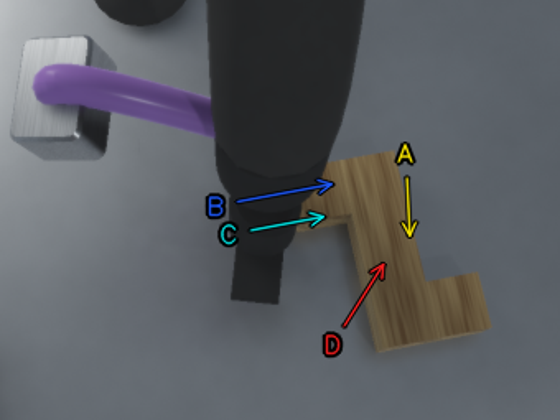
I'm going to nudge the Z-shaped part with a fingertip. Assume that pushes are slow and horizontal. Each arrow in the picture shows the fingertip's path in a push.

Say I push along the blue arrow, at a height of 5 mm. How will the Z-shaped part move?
It slides, and turns clockwise by about 15° (seen from above).

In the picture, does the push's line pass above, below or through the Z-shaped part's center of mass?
Above it

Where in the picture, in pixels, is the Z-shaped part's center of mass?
[385, 251]

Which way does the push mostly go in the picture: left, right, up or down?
right
